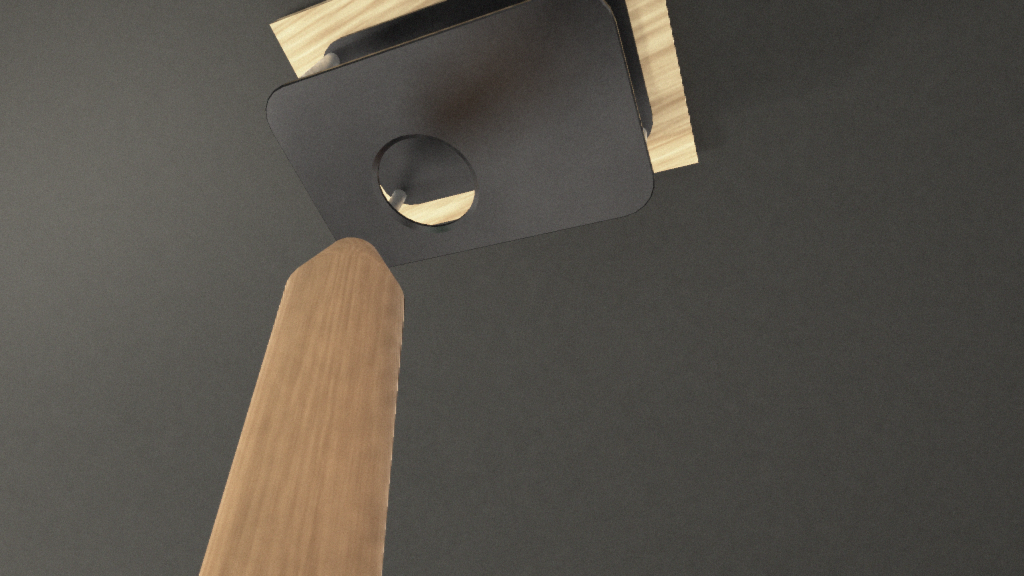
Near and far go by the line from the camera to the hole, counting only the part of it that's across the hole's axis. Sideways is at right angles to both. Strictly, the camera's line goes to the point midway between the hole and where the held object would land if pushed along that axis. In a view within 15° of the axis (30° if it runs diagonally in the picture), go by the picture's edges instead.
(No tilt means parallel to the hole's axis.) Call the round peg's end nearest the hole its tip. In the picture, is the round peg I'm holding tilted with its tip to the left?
Yes

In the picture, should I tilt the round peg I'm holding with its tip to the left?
No

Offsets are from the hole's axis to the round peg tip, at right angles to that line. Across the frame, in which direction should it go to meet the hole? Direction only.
right

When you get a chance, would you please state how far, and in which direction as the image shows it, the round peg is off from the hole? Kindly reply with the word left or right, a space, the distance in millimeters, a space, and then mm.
left 6.8 mm
